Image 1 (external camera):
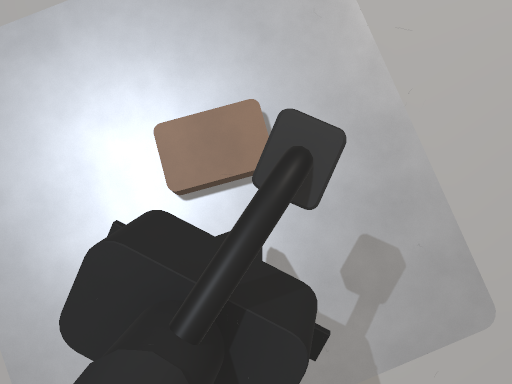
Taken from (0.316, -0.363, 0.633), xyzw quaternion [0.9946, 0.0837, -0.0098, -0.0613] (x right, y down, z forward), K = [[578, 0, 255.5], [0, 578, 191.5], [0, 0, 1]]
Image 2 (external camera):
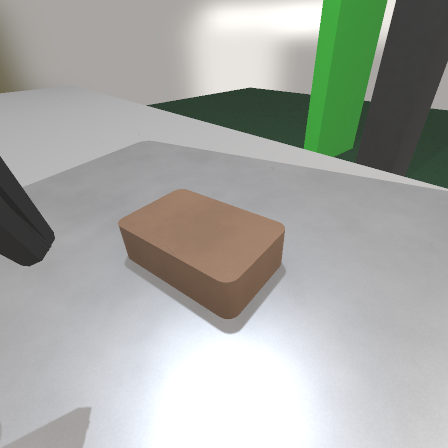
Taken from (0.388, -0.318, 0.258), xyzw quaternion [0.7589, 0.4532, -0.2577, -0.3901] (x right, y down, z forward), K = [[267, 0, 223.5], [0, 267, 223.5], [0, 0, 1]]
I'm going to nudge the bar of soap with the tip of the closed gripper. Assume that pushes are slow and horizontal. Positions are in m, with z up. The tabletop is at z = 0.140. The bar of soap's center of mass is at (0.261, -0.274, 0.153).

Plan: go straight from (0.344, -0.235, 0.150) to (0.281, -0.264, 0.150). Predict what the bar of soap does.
It slides along with almost no turn.
